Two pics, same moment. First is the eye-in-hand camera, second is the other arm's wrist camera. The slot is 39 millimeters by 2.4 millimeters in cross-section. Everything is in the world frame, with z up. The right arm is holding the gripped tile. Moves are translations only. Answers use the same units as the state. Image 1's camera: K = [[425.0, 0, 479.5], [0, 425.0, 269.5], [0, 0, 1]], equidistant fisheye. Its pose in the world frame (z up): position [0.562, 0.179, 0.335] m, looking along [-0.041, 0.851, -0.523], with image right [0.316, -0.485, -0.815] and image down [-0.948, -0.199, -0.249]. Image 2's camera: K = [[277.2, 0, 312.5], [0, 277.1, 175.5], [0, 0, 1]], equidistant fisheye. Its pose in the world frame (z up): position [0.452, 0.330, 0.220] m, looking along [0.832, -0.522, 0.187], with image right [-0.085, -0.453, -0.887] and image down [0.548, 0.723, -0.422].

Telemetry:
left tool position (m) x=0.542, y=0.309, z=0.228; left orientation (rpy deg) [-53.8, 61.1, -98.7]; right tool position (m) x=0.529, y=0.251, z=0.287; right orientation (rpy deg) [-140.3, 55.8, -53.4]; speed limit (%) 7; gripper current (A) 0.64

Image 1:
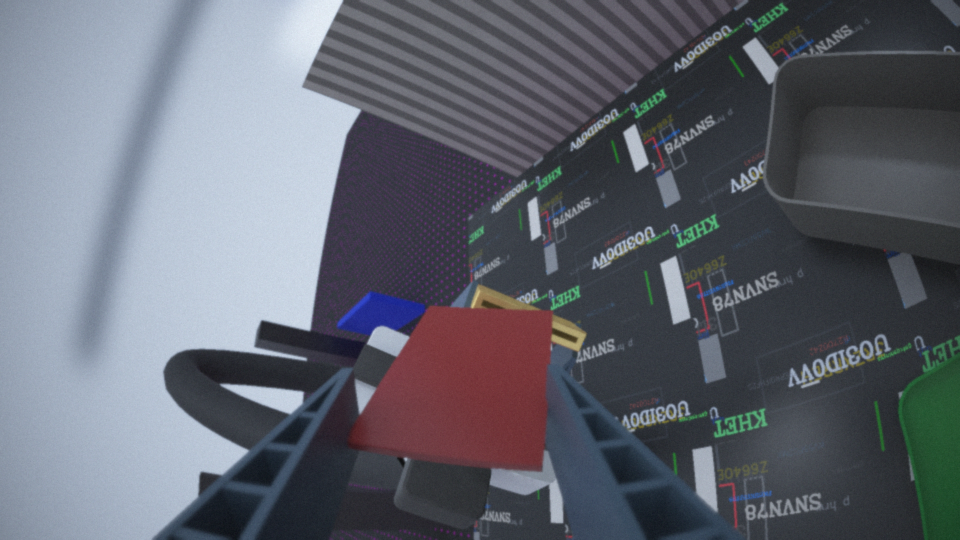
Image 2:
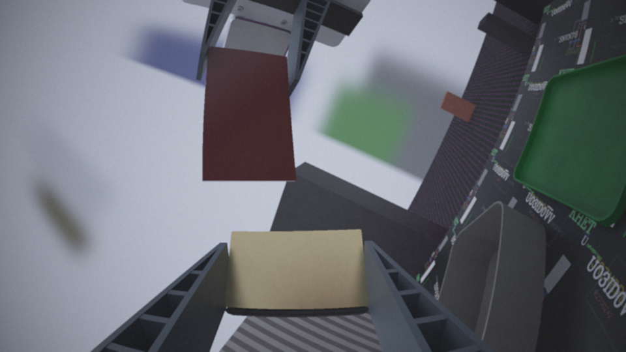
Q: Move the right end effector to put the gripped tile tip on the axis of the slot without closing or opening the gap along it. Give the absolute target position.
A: x=0.527, y=0.242, z=0.271
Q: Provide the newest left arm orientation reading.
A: [-53.8, 61.1, -98.7]
